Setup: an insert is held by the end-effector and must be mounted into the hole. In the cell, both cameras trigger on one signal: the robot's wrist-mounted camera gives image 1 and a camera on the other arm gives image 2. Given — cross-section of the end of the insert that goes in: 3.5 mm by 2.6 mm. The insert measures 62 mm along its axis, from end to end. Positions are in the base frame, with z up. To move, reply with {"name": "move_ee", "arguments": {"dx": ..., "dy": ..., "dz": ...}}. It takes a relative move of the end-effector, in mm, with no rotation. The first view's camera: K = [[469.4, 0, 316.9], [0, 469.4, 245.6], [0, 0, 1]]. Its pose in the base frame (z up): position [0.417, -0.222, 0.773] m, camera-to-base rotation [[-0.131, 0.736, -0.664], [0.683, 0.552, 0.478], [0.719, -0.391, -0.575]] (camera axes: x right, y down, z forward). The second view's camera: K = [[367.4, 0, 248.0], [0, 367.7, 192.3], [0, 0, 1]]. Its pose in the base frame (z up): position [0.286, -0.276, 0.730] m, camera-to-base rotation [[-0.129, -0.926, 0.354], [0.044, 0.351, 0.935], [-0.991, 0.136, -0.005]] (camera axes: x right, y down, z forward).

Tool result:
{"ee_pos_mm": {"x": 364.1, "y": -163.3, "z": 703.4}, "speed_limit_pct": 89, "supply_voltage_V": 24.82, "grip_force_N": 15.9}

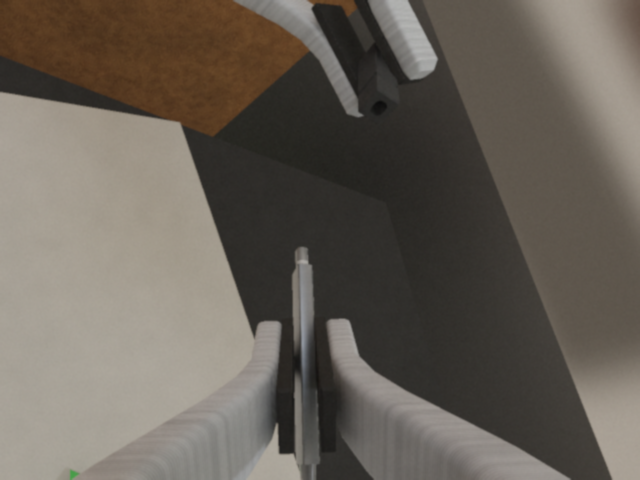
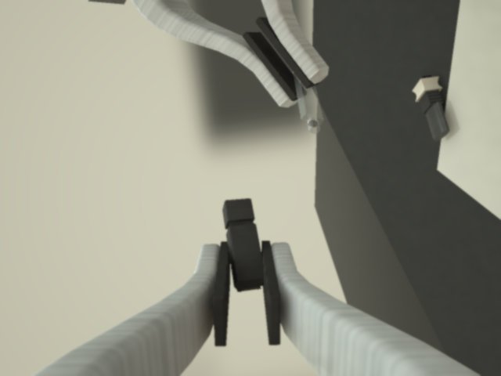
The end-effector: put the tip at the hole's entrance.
{"name": "move_ee", "arguments": {"dx": -23.8, "dy": -7.6, "dz": 27.8}}
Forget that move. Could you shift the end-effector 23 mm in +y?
{"name": "move_ee", "arguments": {"dx": 0.0, "dy": 23.0, "dz": 0.0}}
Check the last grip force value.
15.9 N
